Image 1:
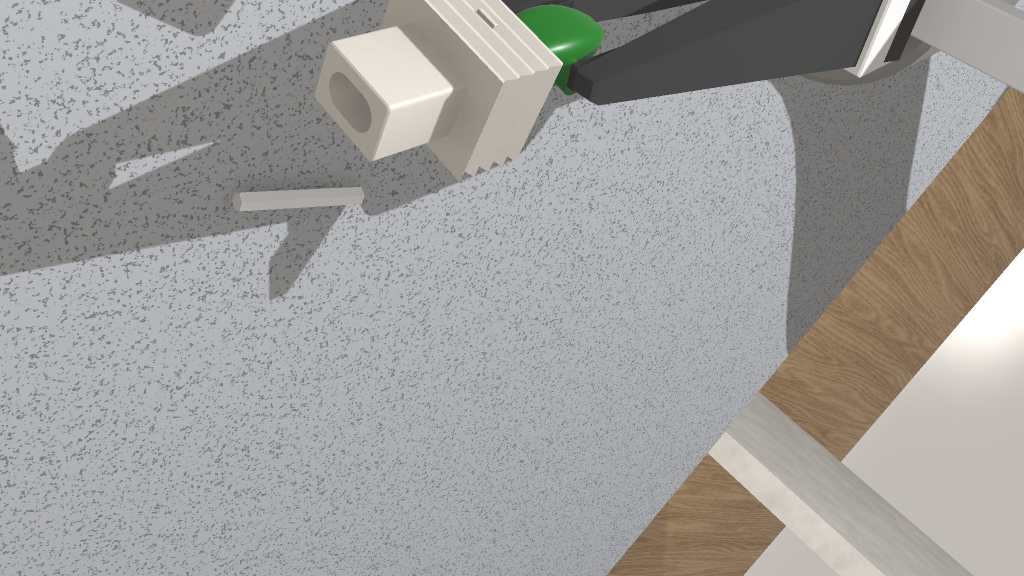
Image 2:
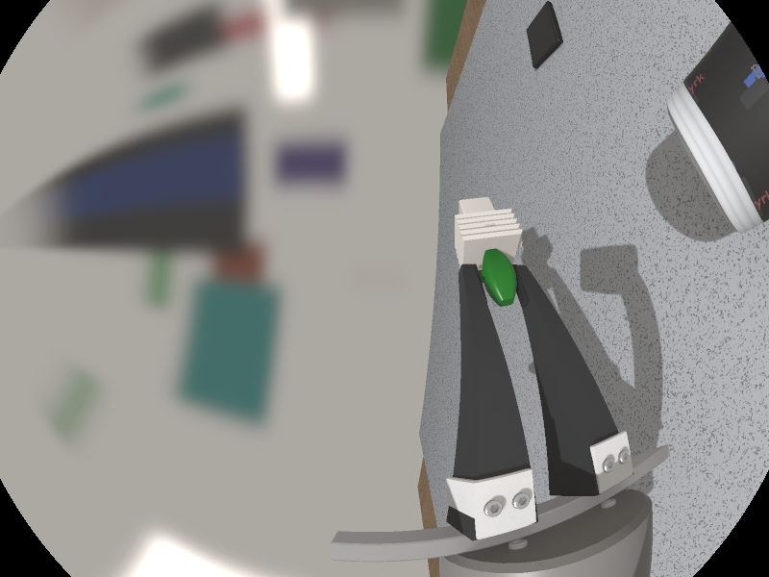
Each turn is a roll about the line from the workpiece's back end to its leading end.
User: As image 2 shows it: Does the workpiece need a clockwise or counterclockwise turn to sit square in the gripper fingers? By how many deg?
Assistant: clockwise, 13.0 degrees
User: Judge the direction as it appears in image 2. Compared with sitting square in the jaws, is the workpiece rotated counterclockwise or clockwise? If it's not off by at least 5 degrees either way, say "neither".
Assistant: counterclockwise
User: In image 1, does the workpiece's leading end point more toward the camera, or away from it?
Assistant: toward
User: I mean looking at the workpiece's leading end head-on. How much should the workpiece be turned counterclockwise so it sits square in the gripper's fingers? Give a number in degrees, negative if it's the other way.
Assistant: 13.0
